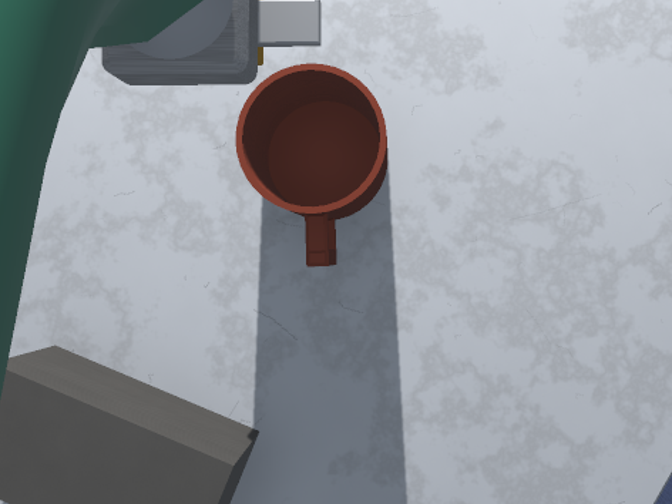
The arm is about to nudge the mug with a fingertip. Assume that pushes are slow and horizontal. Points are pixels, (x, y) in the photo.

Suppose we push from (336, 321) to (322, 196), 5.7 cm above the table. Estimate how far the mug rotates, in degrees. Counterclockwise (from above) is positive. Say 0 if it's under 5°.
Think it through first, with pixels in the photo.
In the photo, it goes mostly up.
The center of mass is at (320, 160).
The push's line passes through the center of mass.
Pushing up, through the center of mass, slides it with almost no turn.
Answer: 0
